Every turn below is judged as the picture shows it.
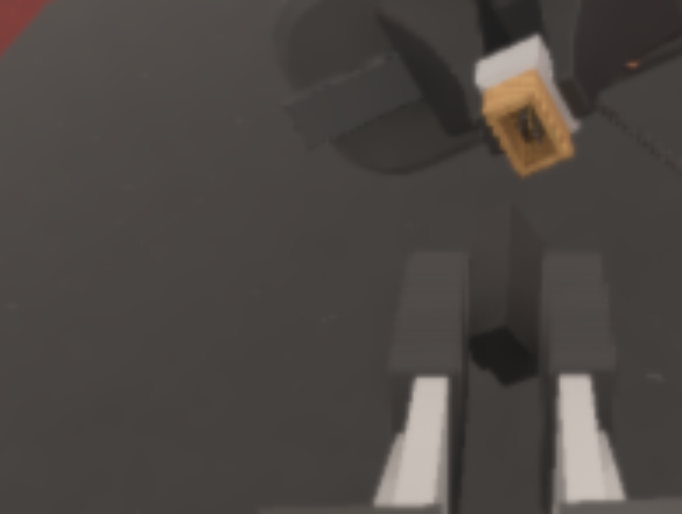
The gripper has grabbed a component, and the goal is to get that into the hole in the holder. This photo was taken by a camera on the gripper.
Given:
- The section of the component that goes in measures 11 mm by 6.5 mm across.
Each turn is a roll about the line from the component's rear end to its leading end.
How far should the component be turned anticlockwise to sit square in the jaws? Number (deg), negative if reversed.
-29.7
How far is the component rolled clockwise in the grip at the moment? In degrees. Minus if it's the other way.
-29.7
